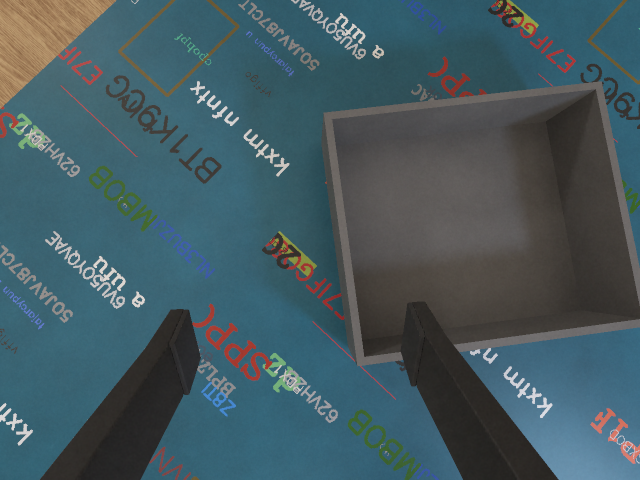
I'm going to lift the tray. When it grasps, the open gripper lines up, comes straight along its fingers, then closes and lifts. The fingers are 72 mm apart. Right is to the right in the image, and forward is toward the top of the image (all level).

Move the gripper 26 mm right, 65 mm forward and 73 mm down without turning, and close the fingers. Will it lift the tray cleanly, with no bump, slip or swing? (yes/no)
yes

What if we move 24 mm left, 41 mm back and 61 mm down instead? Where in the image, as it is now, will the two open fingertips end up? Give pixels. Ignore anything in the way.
(183, 397) and (326, 391)

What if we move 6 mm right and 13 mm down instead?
(222, 328) and (409, 322)

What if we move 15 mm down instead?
(207, 327) and (394, 321)
